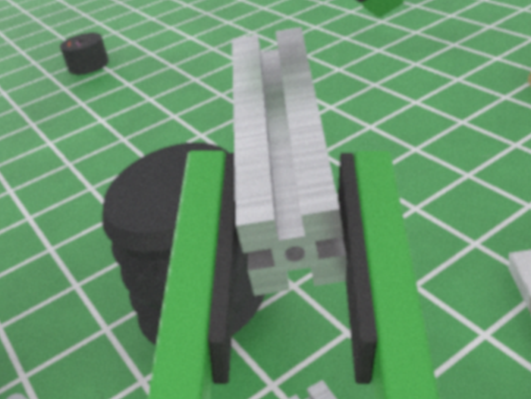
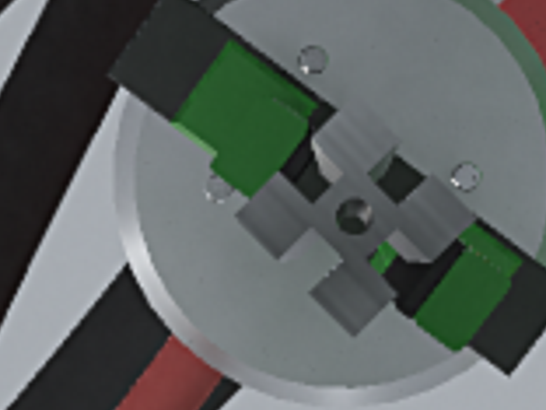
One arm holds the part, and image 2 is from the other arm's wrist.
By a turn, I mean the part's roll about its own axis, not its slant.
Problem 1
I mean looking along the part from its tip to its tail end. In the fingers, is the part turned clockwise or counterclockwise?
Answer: clockwise
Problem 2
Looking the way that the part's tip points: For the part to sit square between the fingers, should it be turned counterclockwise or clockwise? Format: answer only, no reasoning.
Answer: clockwise
